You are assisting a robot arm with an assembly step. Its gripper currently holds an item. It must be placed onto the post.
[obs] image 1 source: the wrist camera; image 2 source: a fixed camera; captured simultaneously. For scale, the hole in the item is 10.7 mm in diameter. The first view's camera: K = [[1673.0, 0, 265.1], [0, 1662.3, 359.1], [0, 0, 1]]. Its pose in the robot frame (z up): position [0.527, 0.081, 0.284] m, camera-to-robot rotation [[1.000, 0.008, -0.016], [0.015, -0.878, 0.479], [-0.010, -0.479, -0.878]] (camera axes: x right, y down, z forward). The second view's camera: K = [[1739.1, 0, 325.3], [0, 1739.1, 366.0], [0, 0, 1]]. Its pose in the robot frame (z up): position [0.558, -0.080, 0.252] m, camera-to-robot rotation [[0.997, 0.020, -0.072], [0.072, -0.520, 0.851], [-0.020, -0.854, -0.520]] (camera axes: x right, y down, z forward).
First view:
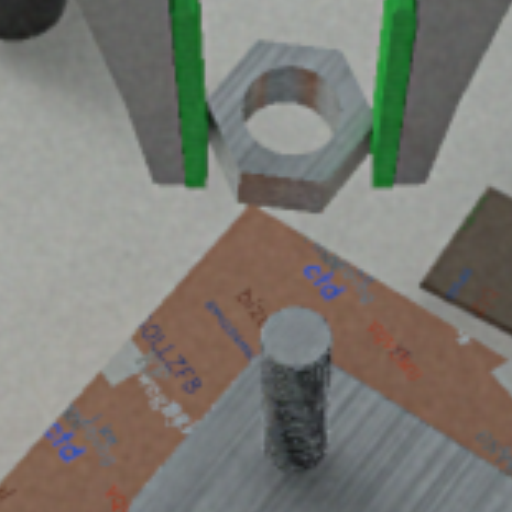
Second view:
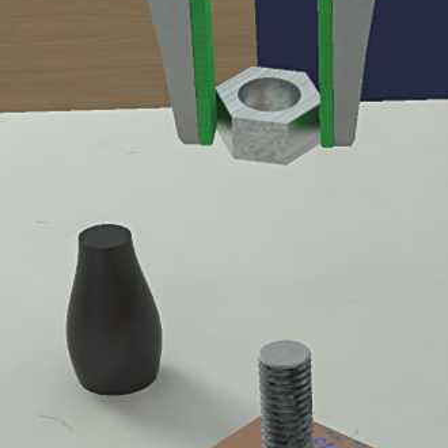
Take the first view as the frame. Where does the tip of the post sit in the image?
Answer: (296, 336)
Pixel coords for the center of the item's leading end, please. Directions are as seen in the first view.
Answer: (286, 145)
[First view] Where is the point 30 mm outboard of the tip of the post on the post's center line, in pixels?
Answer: (297, 212)
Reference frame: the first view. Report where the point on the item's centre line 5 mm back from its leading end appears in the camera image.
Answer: (289, 124)
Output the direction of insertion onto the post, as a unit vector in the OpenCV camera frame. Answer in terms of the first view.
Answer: [0.01, 0.48, 0.88]
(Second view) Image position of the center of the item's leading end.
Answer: (269, 136)
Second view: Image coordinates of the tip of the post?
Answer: (284, 352)
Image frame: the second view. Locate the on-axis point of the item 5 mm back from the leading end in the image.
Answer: (269, 112)
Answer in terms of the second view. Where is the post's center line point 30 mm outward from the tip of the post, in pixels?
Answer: (278, 204)
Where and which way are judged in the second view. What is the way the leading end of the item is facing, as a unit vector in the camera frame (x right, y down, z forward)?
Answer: [-0.03, 0.75, 0.66]
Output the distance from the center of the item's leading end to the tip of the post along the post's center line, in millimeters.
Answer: 42.3
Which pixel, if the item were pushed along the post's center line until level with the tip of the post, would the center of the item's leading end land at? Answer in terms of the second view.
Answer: (277, 350)
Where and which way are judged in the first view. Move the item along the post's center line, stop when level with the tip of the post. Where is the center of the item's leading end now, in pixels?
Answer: (286, 331)
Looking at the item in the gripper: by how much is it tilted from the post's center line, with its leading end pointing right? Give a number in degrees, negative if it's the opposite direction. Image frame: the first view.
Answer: -4
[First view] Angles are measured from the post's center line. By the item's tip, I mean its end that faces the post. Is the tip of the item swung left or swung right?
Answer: It's swung left.
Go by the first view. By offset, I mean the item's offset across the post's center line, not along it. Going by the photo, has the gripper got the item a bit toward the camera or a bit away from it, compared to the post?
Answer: A bit away from the camera, 0.8 mm.
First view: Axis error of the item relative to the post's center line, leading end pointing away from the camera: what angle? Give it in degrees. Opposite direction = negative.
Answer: 10
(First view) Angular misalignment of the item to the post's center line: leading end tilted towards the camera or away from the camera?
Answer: away
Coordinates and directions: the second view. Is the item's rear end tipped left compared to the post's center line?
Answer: no
